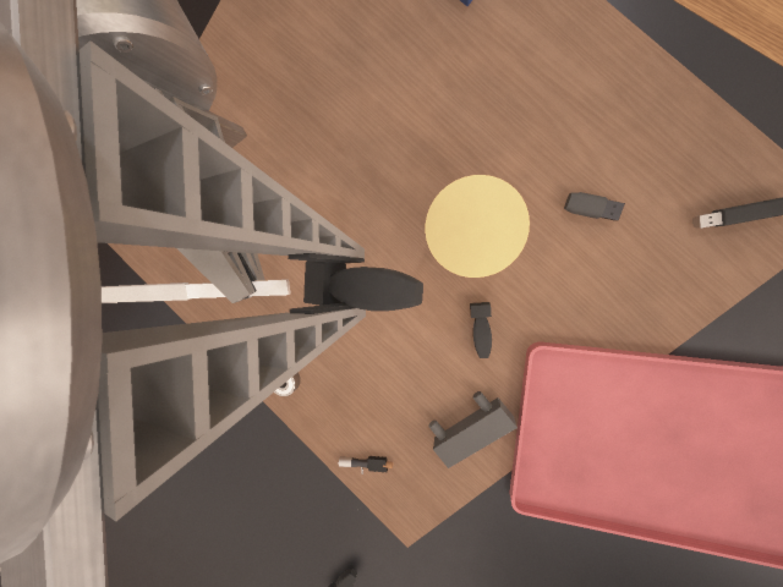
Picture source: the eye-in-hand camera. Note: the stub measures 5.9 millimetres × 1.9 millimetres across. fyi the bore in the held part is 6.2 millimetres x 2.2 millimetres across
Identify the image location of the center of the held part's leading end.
(315,281)
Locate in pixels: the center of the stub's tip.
(288,287)
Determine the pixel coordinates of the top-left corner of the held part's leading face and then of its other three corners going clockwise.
(304,260), (327,262), (324,301), (302,303)
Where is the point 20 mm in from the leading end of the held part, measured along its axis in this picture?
(356,286)
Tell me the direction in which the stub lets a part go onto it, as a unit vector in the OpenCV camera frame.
[-0.98, 0.03, 0.21]
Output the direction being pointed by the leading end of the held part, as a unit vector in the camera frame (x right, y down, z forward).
[-0.85, -0.10, 0.52]
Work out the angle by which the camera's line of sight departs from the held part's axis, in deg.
45
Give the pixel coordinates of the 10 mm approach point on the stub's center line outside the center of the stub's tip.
(311,286)
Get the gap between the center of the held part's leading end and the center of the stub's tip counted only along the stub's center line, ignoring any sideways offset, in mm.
12
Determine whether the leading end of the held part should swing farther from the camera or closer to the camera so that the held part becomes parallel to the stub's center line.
Closer
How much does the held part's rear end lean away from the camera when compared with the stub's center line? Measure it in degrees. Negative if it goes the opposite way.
-20
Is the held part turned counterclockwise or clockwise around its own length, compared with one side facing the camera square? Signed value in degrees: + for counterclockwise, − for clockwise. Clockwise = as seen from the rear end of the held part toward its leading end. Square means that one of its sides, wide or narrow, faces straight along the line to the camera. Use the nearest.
5
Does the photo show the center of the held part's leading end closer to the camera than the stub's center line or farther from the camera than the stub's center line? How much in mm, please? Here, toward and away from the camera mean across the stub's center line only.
1 mm closer
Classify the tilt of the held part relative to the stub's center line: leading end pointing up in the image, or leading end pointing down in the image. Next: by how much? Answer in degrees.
7° up
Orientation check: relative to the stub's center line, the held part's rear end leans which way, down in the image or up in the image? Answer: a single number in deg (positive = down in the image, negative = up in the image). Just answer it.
7
